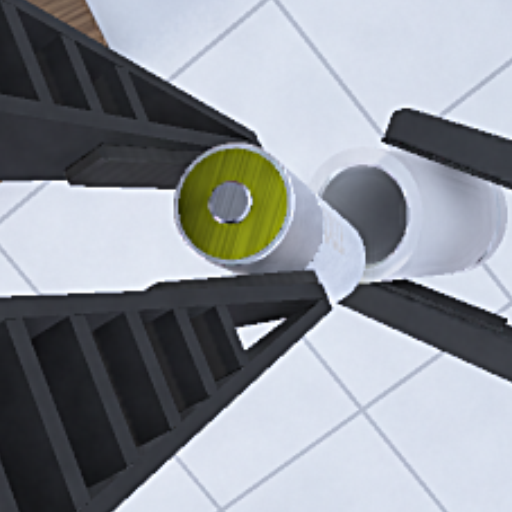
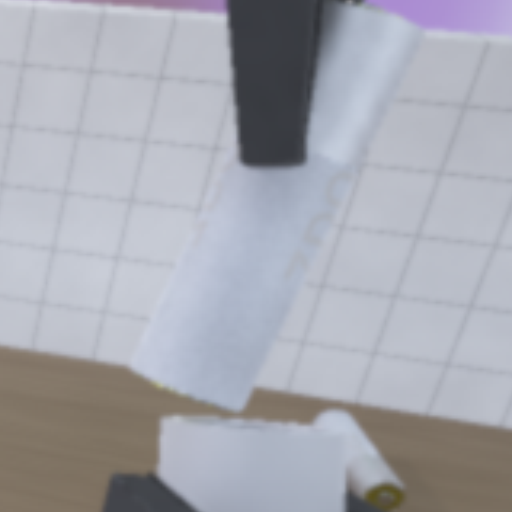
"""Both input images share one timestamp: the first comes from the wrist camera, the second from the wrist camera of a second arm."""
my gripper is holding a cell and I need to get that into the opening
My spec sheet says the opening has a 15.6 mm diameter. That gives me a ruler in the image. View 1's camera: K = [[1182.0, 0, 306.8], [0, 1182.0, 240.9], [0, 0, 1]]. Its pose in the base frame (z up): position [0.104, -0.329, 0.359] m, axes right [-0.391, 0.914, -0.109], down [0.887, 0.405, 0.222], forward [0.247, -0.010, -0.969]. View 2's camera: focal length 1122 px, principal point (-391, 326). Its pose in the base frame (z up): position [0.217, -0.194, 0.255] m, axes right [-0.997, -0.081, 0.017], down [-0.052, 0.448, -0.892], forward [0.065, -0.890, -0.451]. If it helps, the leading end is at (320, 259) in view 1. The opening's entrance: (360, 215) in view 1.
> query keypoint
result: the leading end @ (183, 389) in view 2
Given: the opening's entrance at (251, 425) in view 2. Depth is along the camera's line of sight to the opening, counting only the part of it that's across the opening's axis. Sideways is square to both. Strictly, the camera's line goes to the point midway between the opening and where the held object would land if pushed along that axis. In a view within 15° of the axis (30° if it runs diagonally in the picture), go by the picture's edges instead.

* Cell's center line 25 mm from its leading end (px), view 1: (282, 235)
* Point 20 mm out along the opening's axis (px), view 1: (294, 215)
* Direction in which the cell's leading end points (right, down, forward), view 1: [0.21, 0.14, 0.97]
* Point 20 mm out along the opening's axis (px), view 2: (260, 271)
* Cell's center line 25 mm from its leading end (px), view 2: (268, 210)
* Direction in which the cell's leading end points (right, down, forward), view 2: [-0.32, 0.92, 0.22]
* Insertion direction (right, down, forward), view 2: [-0.05, 1.00, 0.01]
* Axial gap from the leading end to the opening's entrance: 4.1 mm
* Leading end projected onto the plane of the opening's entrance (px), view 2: (181, 420)
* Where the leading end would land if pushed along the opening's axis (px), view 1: (333, 258)
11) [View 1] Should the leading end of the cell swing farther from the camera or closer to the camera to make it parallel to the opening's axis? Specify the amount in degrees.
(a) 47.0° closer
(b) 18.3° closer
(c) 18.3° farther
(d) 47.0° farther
b
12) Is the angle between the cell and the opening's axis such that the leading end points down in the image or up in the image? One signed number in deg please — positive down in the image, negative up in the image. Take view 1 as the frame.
8.7
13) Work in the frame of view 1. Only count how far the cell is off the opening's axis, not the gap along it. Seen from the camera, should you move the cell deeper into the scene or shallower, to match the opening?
Shallower
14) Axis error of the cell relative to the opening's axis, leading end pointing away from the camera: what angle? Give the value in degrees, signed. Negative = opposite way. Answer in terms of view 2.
3.7
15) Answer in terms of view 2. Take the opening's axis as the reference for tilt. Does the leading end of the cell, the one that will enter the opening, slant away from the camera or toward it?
away
